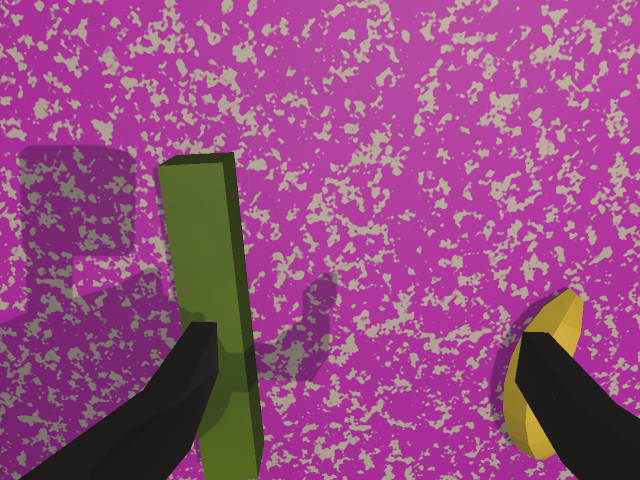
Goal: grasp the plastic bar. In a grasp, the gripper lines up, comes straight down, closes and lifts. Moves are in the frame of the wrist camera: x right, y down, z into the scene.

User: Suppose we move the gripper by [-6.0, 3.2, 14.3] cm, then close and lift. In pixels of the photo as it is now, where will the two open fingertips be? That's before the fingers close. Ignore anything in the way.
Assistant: [151, 355] and [287, 359]

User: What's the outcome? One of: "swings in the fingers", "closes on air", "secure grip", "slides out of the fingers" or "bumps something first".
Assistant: secure grip

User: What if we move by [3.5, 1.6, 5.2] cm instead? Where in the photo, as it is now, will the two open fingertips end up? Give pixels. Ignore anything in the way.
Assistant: [356, 364] and [566, 370]

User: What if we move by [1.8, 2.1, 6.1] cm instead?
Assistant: [305, 373] and [504, 380]

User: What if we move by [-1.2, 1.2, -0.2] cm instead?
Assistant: [161, 402] and [467, 412]

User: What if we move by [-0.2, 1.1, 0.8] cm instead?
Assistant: [216, 386] and [497, 395]

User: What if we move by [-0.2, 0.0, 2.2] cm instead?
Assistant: [225, 331] and [480, 339]

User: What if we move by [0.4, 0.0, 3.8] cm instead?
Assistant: [254, 321] and [482, 328]

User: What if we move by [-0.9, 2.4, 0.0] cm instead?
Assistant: [177, 455] and [477, 465]
